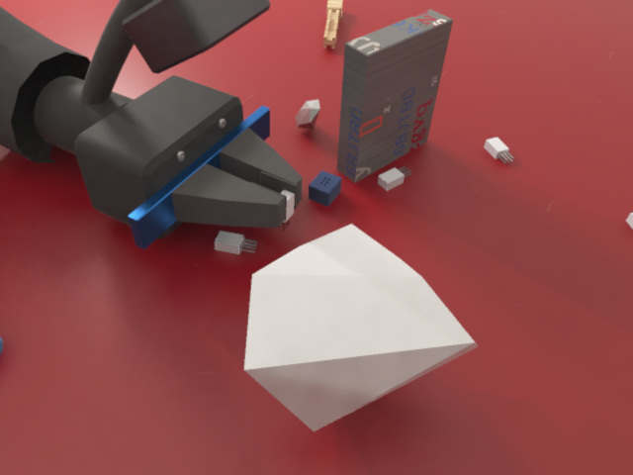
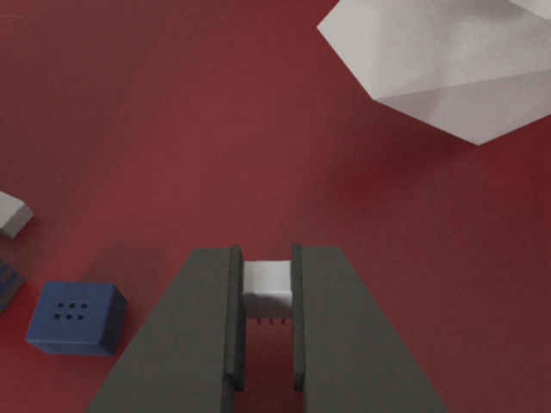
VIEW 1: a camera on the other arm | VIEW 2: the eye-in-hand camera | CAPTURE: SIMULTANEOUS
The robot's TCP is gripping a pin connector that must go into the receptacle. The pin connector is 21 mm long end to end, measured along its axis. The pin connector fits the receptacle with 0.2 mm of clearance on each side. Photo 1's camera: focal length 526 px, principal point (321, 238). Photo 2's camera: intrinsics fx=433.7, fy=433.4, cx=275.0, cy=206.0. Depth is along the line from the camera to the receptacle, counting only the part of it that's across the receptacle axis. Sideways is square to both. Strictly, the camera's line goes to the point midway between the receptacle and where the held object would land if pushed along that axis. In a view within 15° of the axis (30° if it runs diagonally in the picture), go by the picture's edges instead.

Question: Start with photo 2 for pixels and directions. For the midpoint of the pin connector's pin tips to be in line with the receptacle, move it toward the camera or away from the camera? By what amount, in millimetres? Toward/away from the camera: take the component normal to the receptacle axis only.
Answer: away, 26 mm
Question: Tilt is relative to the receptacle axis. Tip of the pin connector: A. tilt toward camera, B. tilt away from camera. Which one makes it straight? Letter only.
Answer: B
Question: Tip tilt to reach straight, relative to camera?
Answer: 2° away from the camera.
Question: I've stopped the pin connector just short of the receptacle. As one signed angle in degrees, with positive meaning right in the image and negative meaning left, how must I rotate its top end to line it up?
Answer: 2°
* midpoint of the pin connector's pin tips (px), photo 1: (284, 226)
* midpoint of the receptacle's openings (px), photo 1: (325, 181)
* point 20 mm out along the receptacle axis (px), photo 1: (326, 153)
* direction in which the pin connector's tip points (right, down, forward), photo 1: [-0.06, 0.70, 0.71]
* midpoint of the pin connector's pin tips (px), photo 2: (271, 317)
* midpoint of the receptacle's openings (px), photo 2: (70, 310)
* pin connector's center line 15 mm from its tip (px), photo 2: (268, 290)
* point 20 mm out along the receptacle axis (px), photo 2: (27, 273)
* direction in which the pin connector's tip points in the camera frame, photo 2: [0.03, 0.55, 0.84]
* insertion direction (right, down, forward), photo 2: [-0.01, 0.54, 0.84]
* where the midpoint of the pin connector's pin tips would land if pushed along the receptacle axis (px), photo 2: (271, 317)
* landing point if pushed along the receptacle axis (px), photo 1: (284, 227)
